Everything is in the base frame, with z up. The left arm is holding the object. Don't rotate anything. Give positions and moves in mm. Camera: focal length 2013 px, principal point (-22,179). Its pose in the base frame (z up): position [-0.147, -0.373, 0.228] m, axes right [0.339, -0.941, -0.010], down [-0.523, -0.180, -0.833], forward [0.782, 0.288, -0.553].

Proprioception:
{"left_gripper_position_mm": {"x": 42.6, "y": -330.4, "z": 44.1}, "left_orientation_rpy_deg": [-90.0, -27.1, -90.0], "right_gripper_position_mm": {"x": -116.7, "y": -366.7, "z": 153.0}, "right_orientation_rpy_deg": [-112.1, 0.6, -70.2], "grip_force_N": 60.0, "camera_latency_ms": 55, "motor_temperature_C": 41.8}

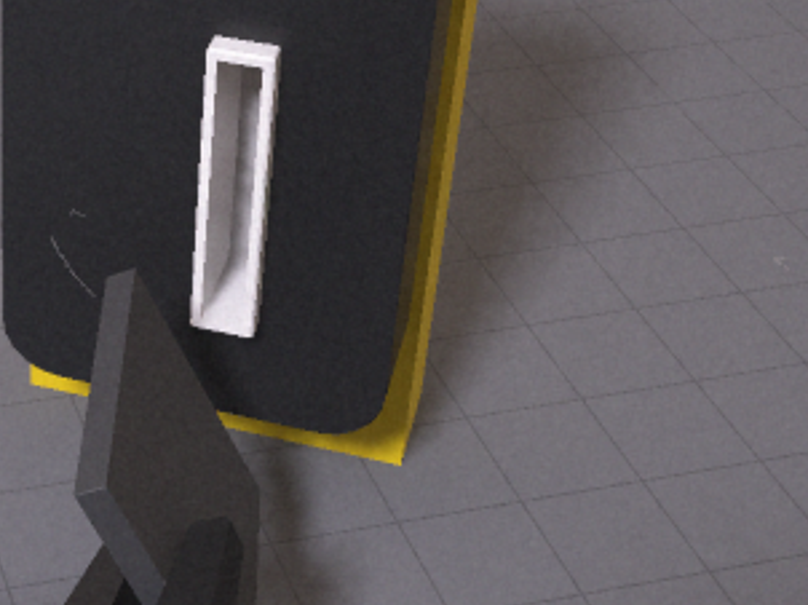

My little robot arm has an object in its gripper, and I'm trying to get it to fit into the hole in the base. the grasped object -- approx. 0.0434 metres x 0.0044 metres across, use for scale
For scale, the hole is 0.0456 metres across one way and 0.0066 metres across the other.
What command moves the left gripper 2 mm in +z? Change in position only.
{"x": 0.0, "y": 0.0, "z": 2.0}
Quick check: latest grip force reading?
60.0 N
